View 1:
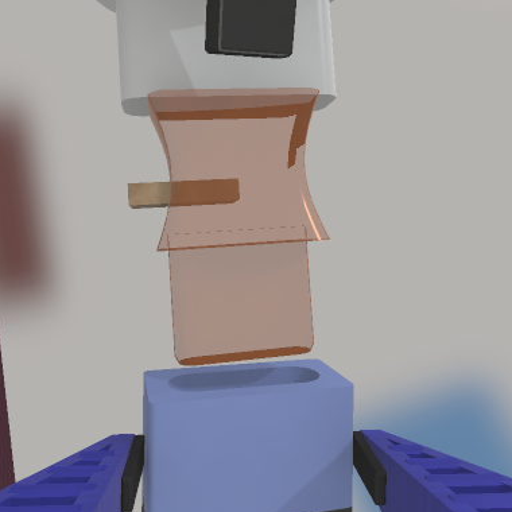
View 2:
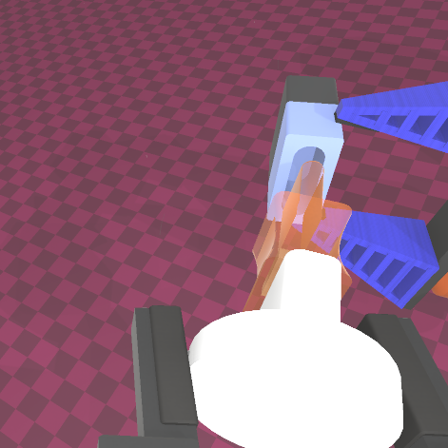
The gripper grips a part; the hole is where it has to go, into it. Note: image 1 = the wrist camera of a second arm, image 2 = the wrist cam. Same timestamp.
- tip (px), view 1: [245, 355]
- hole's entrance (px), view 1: [245, 378]
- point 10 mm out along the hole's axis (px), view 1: [246, 329]
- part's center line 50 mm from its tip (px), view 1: [230, 117]
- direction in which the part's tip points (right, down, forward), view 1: [0.06, 1.00, -0.04]
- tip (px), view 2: [302, 189]
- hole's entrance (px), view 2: [302, 182]
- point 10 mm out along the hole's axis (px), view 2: [302, 198]
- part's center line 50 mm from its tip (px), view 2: [292, 293]
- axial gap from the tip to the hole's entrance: 4.6 mm
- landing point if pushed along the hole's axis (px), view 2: [302, 182]
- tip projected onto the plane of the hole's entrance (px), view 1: [245, 378]

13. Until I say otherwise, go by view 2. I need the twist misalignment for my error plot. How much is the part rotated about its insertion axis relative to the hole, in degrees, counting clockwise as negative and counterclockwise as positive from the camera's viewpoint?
-6°

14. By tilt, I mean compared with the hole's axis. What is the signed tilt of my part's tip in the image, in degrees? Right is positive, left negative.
4°

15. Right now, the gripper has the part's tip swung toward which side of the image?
Right

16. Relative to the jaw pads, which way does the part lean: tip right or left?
right

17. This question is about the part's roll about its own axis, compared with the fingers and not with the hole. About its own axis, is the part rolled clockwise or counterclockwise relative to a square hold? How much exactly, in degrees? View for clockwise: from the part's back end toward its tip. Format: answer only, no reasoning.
counterclockwise, 1°

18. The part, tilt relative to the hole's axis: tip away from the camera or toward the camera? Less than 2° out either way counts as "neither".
toward

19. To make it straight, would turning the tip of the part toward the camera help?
No

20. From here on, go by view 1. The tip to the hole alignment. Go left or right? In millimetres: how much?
0.0 mm
